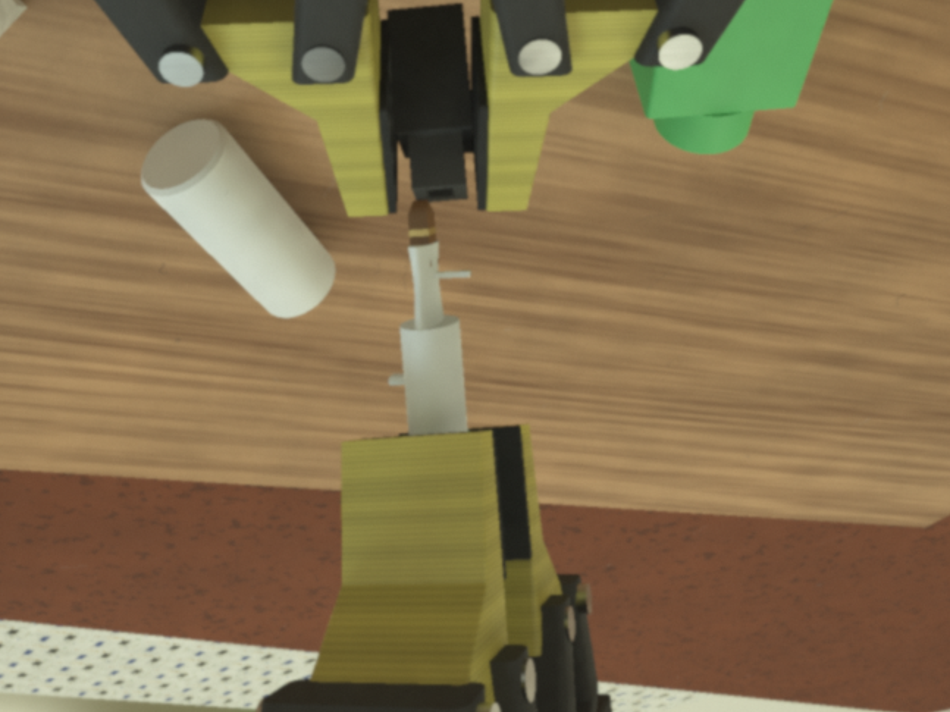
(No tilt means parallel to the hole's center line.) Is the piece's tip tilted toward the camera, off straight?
Yes.
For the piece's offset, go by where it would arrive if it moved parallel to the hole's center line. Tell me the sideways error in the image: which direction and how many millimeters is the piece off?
Left, 3 mm
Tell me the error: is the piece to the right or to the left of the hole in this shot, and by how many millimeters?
To the left, 3 millimeters
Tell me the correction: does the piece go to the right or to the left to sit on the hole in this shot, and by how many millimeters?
To the right, 3 millimeters
